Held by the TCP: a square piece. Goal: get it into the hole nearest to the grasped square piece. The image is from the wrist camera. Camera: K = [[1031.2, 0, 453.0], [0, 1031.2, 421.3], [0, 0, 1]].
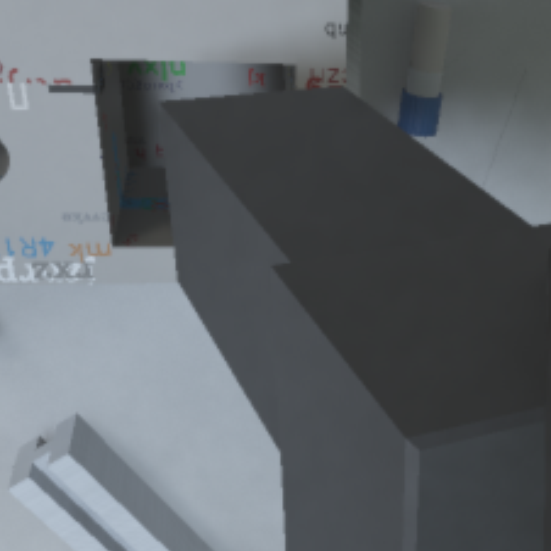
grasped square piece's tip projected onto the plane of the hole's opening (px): (256, 159)
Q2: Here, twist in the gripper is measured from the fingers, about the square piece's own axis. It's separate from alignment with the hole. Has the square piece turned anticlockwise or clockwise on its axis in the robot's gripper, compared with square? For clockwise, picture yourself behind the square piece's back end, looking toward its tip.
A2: anticlockwise
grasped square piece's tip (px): (259, 184)
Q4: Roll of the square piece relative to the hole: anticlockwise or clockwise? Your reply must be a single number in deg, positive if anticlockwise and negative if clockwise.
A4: +1
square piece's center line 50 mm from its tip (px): (343, 279)
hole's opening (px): (201, 159)
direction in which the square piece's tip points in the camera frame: [-0.44, -0.51, 0.74]
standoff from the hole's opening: 16.0 mm
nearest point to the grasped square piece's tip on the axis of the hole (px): (200, 184)
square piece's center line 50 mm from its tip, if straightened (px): (268, 287)
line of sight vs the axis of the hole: 19°
